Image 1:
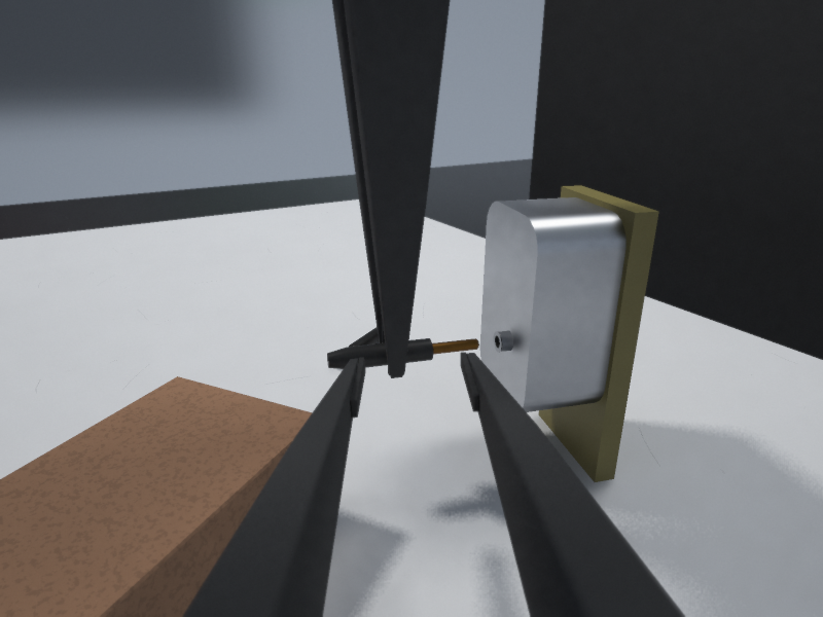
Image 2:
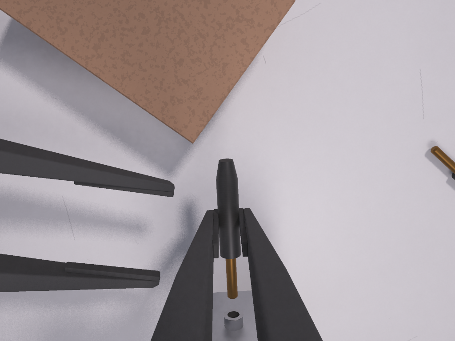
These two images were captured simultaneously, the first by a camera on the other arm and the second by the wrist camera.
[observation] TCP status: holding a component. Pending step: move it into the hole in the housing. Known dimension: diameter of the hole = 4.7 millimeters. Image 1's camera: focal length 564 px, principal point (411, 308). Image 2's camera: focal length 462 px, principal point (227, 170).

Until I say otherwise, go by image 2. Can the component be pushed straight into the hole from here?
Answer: Yes. It's lined up and straight, so push it straight in.
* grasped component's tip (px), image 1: (477, 343)
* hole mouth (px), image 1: (497, 341)
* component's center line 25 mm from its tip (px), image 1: (411, 351)
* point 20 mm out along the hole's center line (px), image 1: (445, 347)
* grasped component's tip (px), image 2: (232, 297)
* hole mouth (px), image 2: (233, 314)
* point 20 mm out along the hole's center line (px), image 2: (231, 267)
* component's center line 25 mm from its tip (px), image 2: (229, 237)
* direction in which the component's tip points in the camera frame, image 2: [0.05, 0.97, 0.26]
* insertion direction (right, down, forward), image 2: [0.04, 0.97, 0.26]
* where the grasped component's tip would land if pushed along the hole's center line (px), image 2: (233, 314)
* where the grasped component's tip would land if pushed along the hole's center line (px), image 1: (497, 341)
